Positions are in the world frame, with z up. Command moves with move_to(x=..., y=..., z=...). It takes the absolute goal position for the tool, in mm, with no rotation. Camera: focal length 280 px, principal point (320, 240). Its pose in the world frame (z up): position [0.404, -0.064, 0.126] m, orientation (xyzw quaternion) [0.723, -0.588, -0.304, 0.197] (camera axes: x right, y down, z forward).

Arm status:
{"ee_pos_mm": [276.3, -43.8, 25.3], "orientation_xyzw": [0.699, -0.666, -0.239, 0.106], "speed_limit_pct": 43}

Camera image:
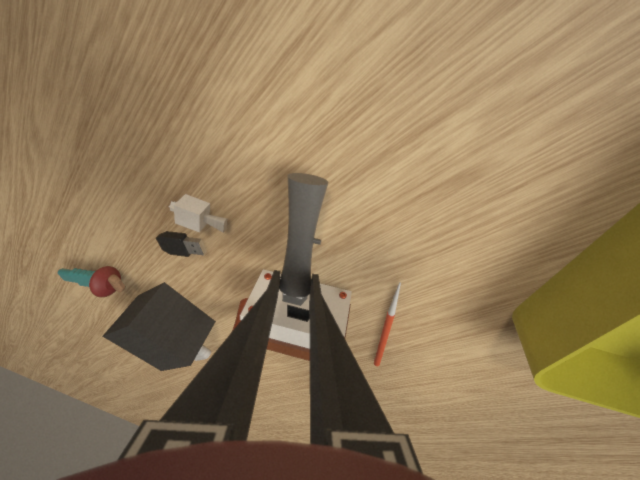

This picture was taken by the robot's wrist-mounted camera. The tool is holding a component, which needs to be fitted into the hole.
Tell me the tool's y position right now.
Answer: -43.8
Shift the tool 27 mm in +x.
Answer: move_to(x=303.3, y=-43.8, z=25.3)
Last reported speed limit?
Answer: 43%
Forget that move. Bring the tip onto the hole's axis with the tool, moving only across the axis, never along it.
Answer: move_to(x=276.3, y=-48.4, z=25.2)
